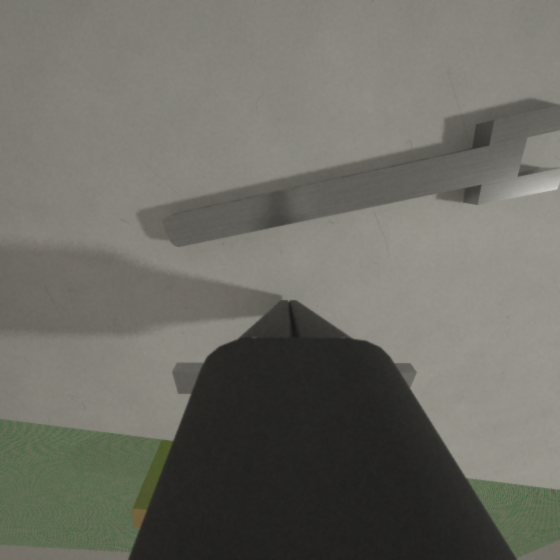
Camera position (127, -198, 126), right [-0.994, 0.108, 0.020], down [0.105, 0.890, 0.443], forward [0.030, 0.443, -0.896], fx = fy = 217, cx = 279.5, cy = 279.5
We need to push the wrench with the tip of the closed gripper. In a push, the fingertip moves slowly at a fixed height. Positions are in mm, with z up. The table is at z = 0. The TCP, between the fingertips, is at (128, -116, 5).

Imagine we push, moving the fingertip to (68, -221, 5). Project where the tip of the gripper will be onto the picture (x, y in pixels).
(400, 99)

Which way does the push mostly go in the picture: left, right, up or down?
up

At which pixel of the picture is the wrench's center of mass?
(370, 188)

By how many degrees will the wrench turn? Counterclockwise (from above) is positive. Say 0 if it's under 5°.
-26
